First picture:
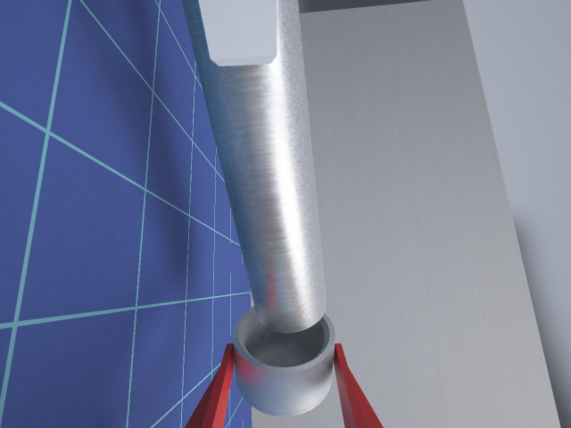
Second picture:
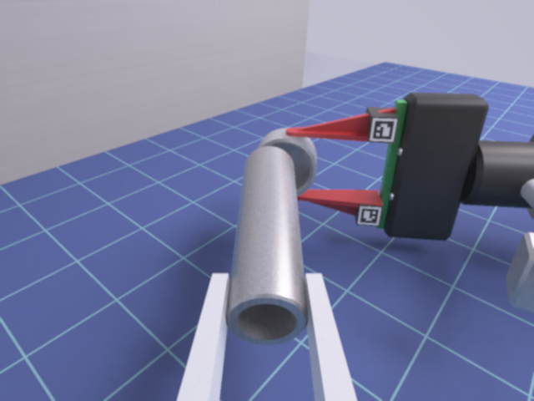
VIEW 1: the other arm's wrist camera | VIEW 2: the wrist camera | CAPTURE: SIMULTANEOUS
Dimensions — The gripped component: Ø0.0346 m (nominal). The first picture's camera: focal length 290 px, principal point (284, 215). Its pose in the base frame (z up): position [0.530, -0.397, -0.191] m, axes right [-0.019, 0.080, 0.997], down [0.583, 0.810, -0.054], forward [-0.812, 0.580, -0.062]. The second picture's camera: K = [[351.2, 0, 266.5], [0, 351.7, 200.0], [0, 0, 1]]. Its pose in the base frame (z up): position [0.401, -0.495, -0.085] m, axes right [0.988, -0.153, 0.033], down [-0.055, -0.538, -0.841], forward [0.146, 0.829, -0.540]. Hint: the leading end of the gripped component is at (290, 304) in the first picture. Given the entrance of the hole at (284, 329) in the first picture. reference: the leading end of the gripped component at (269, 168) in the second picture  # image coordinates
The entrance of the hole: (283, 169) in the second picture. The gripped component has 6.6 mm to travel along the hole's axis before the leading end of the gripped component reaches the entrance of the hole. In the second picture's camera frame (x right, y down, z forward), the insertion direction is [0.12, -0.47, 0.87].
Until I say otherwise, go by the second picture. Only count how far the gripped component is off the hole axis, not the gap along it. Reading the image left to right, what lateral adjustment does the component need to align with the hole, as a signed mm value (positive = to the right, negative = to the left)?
+10 mm

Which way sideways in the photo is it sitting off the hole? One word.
left

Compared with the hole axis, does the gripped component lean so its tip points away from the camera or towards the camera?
Towards

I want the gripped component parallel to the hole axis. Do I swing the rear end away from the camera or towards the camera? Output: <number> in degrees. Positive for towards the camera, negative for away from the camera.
+7

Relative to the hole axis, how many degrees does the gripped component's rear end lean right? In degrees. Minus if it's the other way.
+7

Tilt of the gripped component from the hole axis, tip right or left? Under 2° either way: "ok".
Left

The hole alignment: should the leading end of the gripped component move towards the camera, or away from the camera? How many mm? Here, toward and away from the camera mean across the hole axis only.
Away, 1 mm

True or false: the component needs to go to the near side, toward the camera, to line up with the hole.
False

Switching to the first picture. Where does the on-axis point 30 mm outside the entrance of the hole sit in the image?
(284, 273)

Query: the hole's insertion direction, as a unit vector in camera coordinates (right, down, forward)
[0.00, 0.94, 0.34]

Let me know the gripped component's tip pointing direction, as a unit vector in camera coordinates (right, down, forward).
[0.14, 0.89, 0.43]

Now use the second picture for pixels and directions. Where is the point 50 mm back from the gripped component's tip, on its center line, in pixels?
(268, 212)

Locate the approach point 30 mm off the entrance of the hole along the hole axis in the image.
(280, 188)

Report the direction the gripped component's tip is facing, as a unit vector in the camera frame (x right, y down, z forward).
[0.01, -0.59, 0.81]

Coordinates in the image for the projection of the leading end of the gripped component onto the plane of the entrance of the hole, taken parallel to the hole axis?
(270, 164)

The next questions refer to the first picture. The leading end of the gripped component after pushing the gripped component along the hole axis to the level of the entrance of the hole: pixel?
(290, 315)

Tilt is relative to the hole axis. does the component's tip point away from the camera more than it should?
yes

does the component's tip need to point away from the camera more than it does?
no
